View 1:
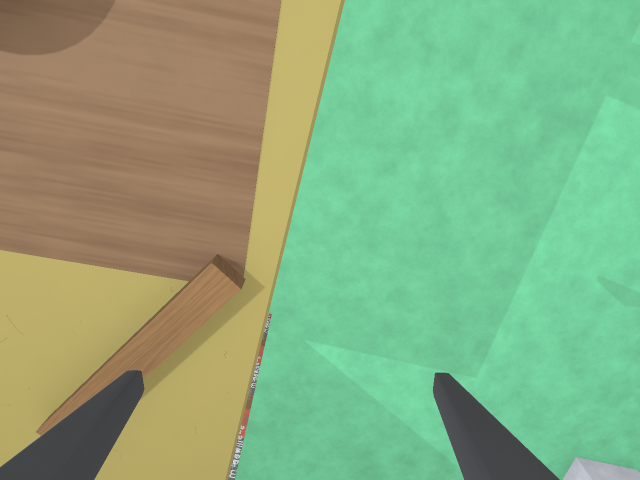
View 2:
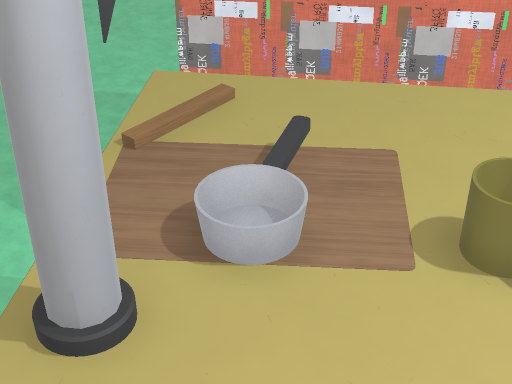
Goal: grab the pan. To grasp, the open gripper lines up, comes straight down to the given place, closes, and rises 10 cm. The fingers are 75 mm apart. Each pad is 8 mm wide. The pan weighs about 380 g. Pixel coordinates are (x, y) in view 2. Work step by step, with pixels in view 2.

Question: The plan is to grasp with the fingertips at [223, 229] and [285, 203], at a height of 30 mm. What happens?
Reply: Way in: clear.
Between the pads: nothing. They close 16 mm to the side of it.
Answer: The fingers miss it, and close on air.
